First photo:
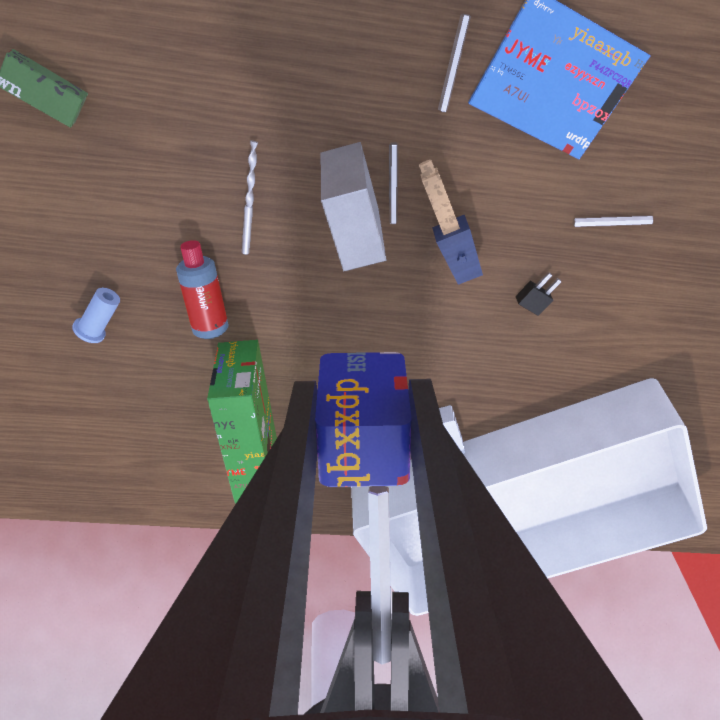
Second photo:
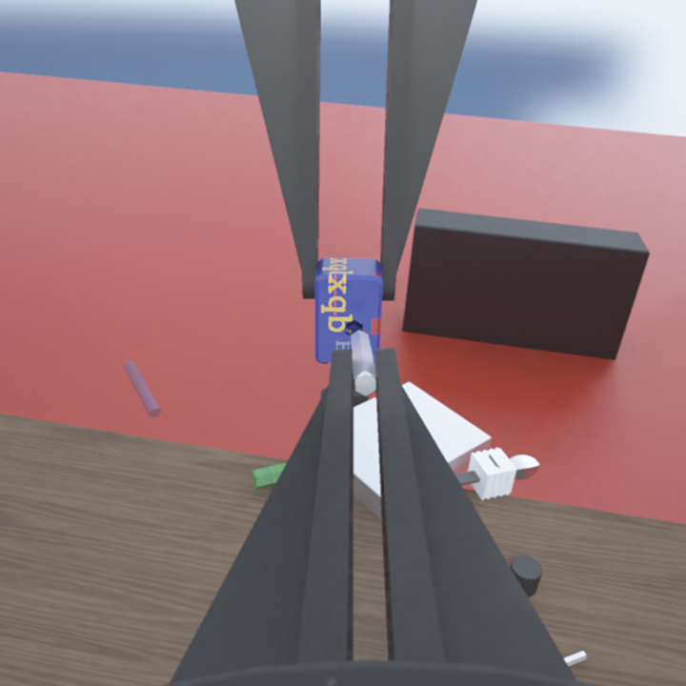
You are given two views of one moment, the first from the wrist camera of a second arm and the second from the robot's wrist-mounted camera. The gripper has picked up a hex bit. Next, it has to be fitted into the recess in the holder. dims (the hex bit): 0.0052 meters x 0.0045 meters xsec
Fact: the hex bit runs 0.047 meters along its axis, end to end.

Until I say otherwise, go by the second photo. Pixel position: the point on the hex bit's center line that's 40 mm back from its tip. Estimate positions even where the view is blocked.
(364, 376)
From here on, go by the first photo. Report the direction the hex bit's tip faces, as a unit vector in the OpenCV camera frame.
[-0.03, -0.95, -0.30]
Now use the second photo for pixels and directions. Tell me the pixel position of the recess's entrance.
(353, 329)
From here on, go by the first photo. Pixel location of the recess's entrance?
(371, 441)
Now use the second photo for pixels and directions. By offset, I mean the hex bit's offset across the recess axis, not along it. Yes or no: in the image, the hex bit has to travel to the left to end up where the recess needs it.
Yes
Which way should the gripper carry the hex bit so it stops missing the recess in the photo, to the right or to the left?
It should carry it to the left.
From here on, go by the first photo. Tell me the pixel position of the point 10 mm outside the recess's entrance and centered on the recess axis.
(371, 476)
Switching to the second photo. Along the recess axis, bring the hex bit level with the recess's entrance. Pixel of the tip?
(359, 321)
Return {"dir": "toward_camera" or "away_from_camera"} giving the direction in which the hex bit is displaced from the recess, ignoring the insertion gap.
{"dir": "toward_camera"}
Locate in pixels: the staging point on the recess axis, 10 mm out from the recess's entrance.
(353, 344)
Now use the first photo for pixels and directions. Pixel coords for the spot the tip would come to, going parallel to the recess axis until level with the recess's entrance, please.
(378, 448)
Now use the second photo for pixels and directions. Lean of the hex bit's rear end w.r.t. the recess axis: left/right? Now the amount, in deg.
right, 1°
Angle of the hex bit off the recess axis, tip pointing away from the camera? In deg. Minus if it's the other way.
14
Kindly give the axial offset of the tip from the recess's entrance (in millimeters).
11.8 mm
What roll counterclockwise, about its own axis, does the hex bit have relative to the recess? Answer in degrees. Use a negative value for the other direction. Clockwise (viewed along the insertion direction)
5
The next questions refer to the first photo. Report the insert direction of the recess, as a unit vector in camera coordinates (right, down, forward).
[-0.02, -0.85, -0.52]
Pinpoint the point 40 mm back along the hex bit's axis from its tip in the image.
(382, 636)
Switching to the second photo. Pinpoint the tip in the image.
(359, 339)
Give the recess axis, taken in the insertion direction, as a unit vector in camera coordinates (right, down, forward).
[0.02, -0.42, 0.91]
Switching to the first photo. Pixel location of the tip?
(378, 489)
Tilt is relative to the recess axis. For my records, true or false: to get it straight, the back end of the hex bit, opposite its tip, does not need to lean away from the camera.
False
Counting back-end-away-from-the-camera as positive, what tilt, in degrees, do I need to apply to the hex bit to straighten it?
14 degrees
